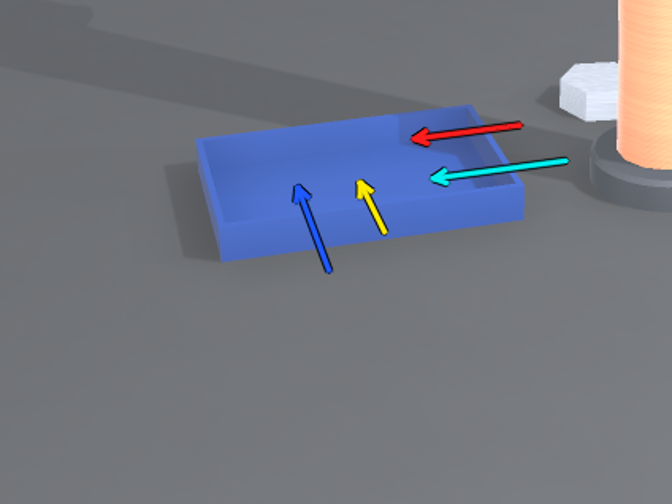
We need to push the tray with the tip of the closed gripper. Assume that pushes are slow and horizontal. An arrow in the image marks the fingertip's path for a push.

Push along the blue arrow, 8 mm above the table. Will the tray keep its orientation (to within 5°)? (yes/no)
no
